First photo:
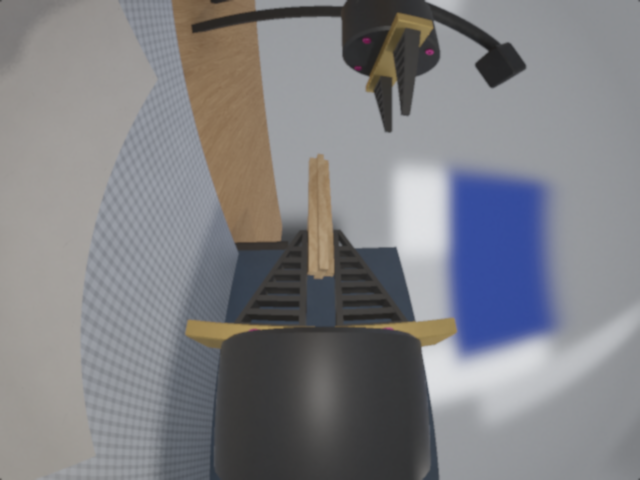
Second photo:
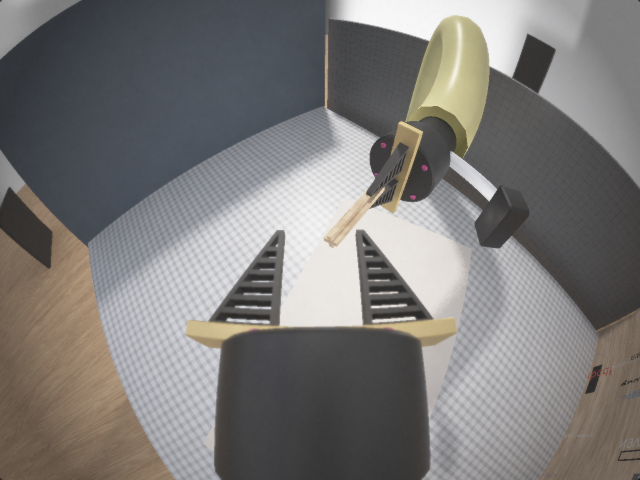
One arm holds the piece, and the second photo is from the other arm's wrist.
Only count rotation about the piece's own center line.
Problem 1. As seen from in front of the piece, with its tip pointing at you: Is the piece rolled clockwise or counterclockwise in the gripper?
counterclockwise
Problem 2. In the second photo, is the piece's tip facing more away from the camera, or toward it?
toward
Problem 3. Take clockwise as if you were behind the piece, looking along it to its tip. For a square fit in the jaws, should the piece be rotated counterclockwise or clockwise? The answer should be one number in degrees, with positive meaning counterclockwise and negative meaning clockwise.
14
